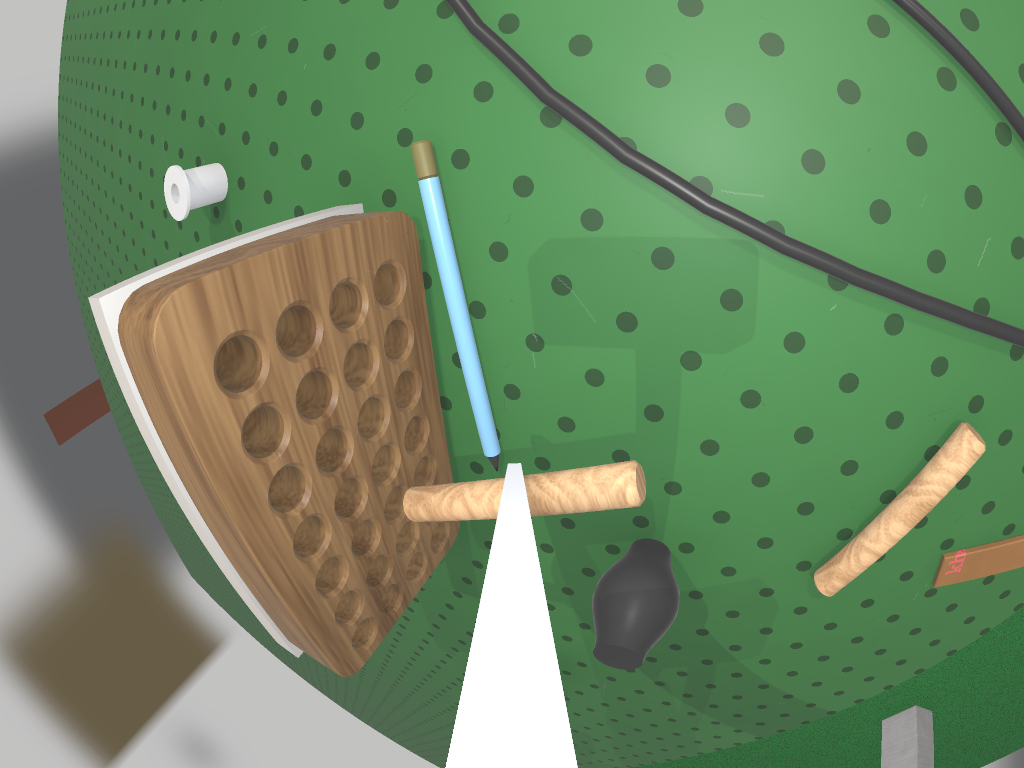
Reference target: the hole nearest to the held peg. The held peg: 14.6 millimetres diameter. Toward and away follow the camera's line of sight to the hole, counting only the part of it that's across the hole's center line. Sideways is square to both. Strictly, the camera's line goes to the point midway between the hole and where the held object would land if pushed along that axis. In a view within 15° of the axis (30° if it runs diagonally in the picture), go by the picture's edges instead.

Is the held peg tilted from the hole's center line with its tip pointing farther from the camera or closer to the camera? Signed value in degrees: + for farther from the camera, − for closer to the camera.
15
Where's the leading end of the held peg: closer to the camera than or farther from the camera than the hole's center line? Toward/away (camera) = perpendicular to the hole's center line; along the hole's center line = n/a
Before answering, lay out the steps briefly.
Tip at (413, 504), hole at (397, 504)
Gap along the axis ≈ 5.3 mm
Pushed straight in, it lands at (403, 500)
Its miss has a component of 3.6 px farther from the camera
Scale that way ≈ 1.29 px/mm
Offset = 3.6 / 1.29 = 2.8 mm
Answer: Farther
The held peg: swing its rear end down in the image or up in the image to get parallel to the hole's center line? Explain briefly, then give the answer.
Tip at (413, 504)
50 mm back along its center line: (518, 496)
If it were straight, that would be at (525, 540)
The difference has a component of 38.8 px up in the image
At about 2.76 px/mm, that's 38.8 / 2.76 = 14.1 mm
Its rear end leans asin(14.1 / 50) = 16° that way, so its tip points down in the image
Answer: Down
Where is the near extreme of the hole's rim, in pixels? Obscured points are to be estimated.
(388, 501)
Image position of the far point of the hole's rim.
(406, 507)
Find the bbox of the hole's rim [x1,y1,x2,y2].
[386, 487, 408, 521]
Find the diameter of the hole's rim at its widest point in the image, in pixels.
36 px
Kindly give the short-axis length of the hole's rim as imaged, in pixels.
20 px
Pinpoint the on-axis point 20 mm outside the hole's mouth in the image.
(438, 519)
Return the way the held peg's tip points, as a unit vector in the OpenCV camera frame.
[-0.86, 0.20, 0.47]
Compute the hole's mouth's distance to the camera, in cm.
18.9 cm
